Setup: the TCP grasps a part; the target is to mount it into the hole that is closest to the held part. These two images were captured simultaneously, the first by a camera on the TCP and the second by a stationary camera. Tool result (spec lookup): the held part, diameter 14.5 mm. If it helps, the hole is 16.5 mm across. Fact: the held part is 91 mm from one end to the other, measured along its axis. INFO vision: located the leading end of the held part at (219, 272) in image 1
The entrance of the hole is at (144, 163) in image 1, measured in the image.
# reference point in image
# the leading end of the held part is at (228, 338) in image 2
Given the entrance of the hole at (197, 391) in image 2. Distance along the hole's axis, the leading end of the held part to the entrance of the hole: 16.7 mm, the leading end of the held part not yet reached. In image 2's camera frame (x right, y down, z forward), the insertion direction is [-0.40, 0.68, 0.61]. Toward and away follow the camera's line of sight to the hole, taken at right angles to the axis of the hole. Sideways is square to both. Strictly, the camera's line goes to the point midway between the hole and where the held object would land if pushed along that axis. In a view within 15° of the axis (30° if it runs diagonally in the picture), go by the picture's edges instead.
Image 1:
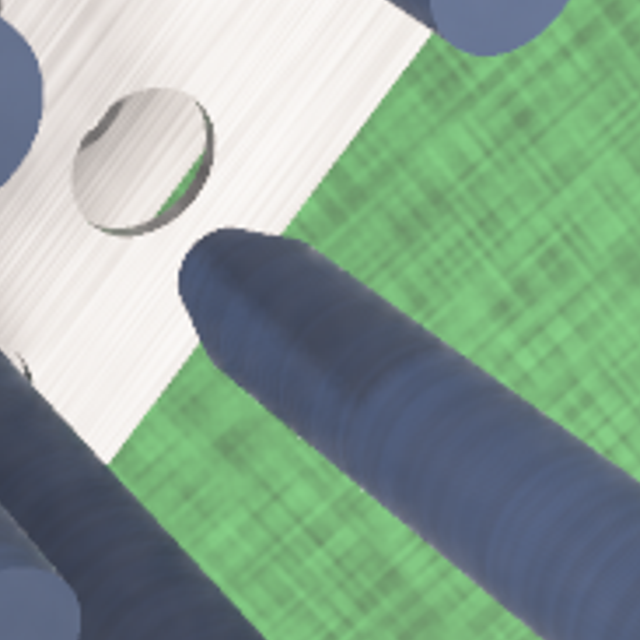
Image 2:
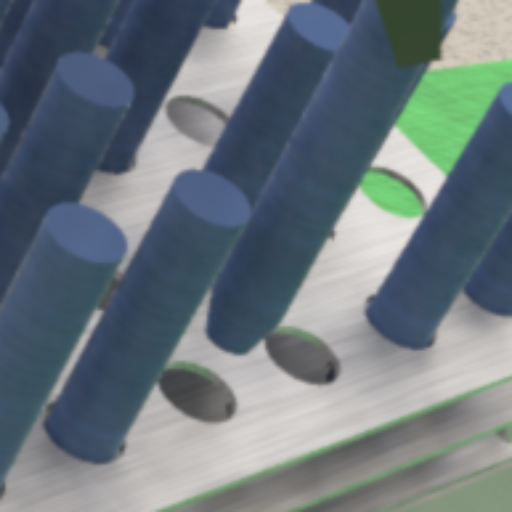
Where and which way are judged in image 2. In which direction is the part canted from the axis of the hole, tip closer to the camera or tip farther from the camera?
Closer
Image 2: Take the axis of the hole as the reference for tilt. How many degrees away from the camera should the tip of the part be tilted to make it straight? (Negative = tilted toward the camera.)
4°
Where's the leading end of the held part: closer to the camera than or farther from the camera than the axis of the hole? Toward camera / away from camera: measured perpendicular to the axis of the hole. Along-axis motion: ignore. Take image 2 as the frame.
Closer
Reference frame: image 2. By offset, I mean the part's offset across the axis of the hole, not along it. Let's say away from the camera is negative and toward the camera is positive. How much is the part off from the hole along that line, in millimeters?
+3.7 mm
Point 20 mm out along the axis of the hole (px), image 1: (247, 253)
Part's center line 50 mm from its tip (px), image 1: (534, 516)
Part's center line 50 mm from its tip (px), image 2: (344, 123)
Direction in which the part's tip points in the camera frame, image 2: [-0.40, 0.73, 0.55]
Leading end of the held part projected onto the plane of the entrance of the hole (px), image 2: (191, 402)
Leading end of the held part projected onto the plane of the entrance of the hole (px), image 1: (136, 196)
